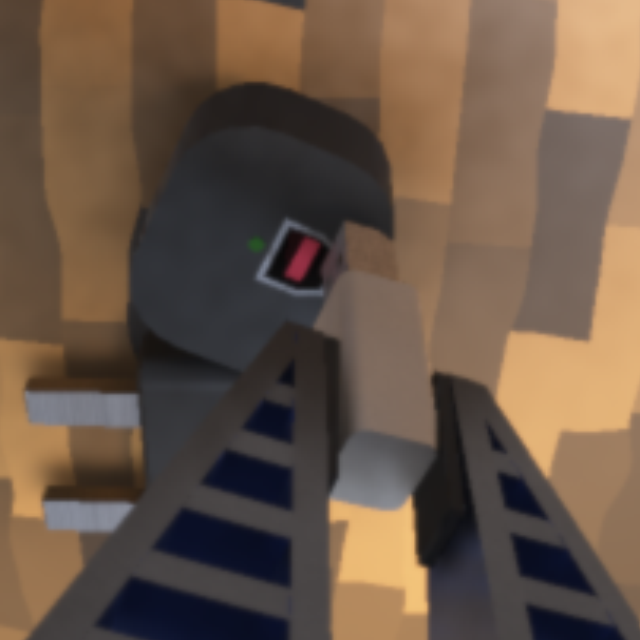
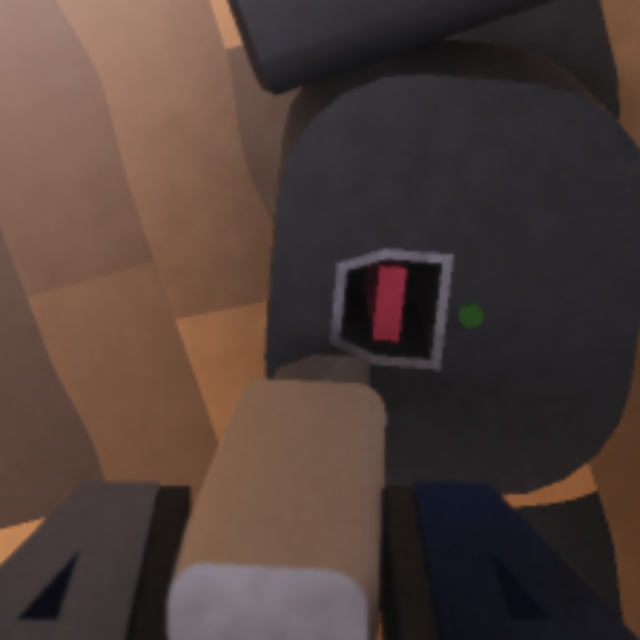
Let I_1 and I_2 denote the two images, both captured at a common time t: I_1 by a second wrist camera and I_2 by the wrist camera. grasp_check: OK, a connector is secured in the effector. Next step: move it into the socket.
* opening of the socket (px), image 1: (302, 262)
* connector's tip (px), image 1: (359, 250)
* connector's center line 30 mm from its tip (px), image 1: (373, 418)
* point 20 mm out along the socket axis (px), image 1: (297, 344)
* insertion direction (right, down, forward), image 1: [0.00, -0.56, 0.83]
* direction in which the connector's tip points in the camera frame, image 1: [-0.04, -0.69, 0.73]
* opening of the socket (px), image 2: (390, 307)
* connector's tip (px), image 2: (322, 404)
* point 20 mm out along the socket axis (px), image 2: (413, 433)
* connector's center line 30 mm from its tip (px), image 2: (283, 598)
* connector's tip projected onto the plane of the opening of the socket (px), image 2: (321, 380)
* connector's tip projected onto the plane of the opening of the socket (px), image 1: (359, 236)
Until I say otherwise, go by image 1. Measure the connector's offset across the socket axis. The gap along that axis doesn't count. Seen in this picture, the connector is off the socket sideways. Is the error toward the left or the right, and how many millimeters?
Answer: Toward the right, 7.4 mm
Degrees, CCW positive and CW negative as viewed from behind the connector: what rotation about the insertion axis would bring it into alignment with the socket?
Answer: -5°
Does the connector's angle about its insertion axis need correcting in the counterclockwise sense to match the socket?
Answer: No.
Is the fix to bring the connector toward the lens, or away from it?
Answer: Away from the lens, 4.1 mm.
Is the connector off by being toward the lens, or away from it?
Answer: Toward the lens, 4.1 mm.
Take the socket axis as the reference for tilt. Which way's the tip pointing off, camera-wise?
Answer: Toward the camera.
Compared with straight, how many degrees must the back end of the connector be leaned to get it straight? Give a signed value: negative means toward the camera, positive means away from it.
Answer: -9°
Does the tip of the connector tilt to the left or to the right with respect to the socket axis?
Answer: left
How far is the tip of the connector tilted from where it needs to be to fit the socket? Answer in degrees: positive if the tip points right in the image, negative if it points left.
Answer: -3°
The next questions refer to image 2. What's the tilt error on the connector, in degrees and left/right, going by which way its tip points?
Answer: 5° right
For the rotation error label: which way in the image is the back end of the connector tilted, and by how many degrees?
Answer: Left, 5°
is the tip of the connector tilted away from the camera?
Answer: yes
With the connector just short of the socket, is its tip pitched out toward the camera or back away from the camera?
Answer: Back away from the camera
